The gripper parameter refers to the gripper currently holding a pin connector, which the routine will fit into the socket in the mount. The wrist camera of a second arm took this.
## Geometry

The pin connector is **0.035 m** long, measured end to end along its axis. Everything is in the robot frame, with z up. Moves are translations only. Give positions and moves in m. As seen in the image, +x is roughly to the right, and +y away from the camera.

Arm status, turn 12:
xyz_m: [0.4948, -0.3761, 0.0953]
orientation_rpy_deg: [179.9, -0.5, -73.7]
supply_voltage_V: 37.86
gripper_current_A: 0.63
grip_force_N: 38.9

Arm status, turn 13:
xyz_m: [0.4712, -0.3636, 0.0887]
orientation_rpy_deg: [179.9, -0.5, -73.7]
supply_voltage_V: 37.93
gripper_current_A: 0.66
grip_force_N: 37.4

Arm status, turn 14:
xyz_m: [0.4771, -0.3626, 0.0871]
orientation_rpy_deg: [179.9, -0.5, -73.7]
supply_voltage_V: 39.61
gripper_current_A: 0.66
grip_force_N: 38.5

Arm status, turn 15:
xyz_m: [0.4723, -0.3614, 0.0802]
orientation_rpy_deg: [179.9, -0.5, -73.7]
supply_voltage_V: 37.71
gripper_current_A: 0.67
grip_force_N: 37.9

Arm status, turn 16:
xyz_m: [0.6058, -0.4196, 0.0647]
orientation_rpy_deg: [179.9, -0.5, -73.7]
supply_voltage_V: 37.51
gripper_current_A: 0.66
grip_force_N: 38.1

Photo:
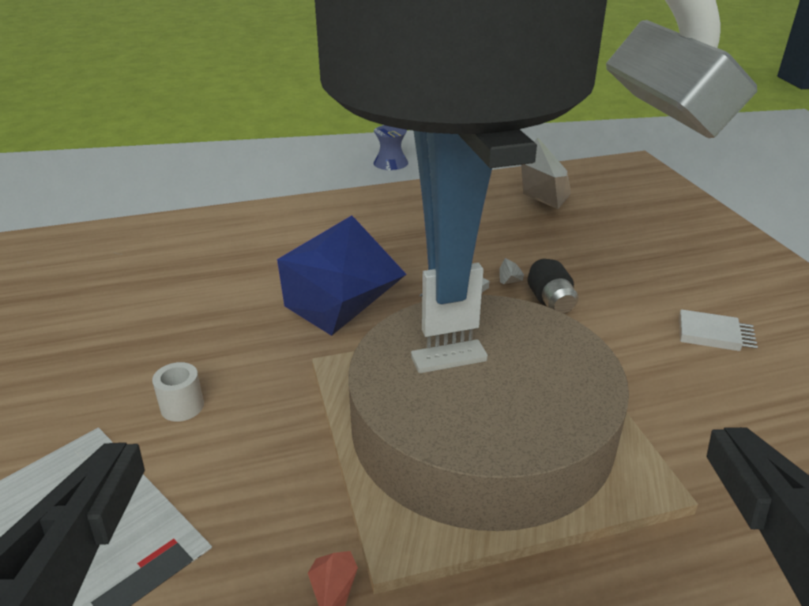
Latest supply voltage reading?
37.51 V
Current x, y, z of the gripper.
[0.6058, -0.4196, 0.0647]
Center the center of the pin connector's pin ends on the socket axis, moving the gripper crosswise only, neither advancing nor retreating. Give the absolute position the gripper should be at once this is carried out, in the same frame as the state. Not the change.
[0.6058, -0.4196, 0.0647]
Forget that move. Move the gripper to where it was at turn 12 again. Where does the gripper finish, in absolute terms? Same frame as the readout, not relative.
[0.4948, -0.3761, 0.0953]
